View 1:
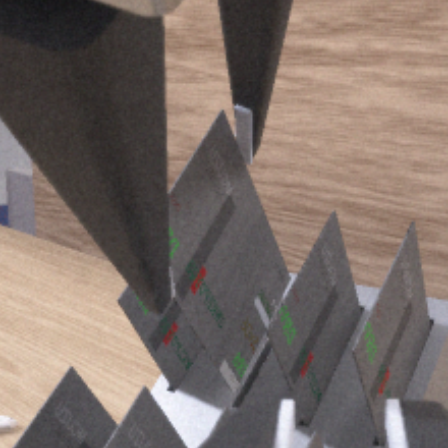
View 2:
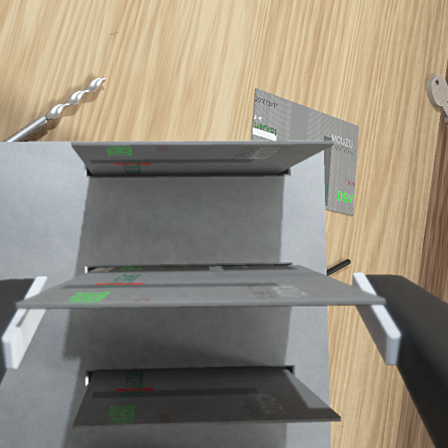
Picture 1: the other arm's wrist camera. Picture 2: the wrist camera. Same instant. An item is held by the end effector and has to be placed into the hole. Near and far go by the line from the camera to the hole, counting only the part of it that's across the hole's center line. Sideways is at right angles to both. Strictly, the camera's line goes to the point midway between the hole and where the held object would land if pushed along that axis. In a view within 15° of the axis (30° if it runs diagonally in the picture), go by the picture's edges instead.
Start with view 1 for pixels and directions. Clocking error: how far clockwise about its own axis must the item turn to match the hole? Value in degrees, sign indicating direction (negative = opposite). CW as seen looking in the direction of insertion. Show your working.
Across its tip, its midline runs from [234, 390] to [289, 281]
Matched to the hole, that would run from [234, 390] to [289, 281]
So it's rolled about 0°
=> 0
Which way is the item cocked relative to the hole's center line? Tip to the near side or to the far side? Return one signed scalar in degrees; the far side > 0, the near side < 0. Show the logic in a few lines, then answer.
Tip at [263, 334]
50 mm back along its center line: [221, 250]
If it were straight, that would be at [223, 241]
The difference has a component of 7.4 px to the near side
At about 2.0 px/mm, that's 7.4 / 2.0 = 3.7 mm
Its back end leans asin(3.7 / 50) = 4° that way, so its tip points to the far side
=> 4
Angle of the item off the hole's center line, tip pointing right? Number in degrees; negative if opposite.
2
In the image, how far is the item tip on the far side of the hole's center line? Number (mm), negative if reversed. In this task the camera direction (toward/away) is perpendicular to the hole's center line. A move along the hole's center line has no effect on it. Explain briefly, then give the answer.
Tip at [263, 334], hole at [267, 347]
Gap along the axis ≈ 5.6 mm
Pushed straight in, it lands at [266, 342]
Its miss has a component of 4.6 px to the far side
Scale that way ≈ 1.95 px/mm
Offset = 4.6 / 1.95 = 2.4 mm
=> 2.4
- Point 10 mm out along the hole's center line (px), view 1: [260, 331]
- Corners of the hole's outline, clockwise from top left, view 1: [292, 293], [299, 294], [238, 408], [230, 406]
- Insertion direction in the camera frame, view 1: [0.20, 0.62, 0.76]
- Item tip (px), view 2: [199, 268]
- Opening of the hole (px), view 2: [189, 271]
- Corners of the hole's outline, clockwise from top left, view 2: [86, 267], [290, 264], [291, 275], [87, 279]
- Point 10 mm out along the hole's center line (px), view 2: [192, 273]
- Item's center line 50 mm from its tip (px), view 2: [199, 283]
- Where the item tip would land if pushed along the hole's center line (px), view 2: [197, 267]
